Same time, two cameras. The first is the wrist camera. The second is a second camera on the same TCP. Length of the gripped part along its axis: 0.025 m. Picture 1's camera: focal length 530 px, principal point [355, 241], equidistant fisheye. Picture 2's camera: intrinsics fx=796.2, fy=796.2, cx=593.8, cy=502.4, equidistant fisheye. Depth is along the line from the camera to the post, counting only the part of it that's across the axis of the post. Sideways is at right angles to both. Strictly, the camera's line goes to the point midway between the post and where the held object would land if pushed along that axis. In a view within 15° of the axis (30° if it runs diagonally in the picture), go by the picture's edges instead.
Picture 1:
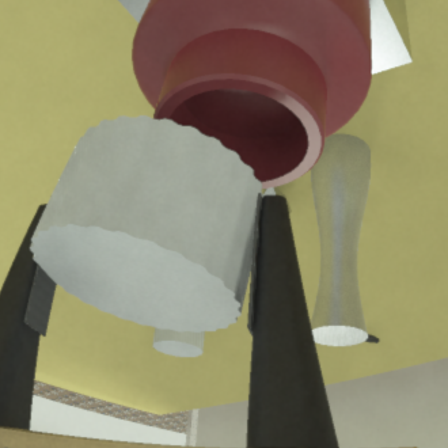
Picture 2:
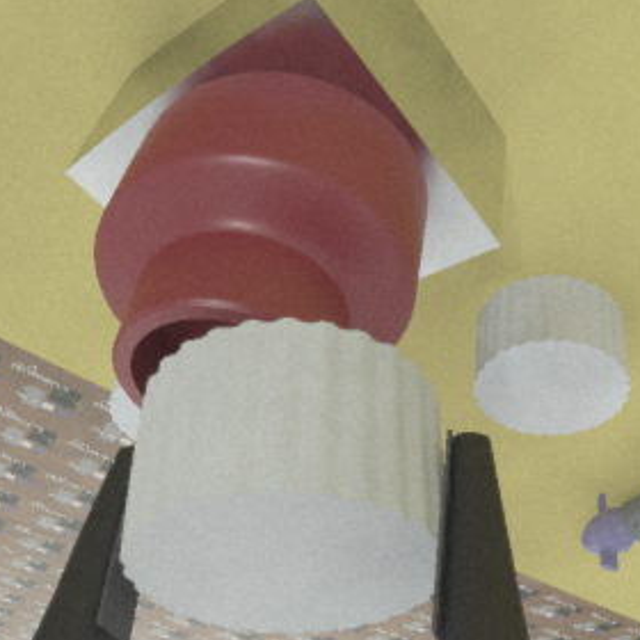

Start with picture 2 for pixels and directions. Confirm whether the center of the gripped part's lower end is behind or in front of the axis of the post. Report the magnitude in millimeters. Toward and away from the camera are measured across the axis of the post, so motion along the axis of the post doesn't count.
In front, 9.6 mm

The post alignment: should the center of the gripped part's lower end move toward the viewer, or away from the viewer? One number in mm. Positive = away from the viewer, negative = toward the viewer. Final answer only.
9.6

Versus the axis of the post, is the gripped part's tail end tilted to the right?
Yes

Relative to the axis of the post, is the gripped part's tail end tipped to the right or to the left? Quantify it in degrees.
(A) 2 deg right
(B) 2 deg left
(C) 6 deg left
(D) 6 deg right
D
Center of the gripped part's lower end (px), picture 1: [167, 186]
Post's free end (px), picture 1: [236, 140]
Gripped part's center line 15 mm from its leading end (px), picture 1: [147, 243]
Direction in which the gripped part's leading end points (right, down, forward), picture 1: [0.11, -0.85, 0.52]
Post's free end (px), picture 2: [221, 385]
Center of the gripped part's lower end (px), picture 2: [290, 420]
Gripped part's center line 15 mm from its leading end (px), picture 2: [287, 508]
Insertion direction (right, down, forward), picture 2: [-0.05, -0.87, 0.49]
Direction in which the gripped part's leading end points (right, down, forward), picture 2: [-0.16, -0.87, 0.46]
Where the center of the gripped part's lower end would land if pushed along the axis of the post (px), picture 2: [301, 367]
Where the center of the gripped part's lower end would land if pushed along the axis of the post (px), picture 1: [176, 150]
